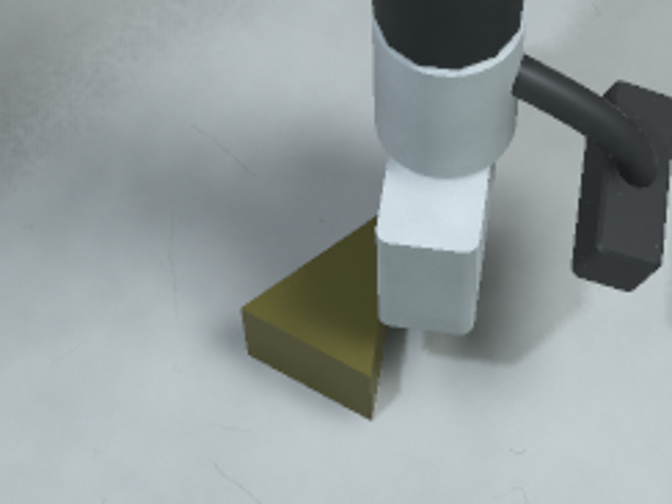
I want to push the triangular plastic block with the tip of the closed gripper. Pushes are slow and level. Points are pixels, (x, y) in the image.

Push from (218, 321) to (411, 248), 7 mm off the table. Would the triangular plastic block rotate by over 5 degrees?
Yes
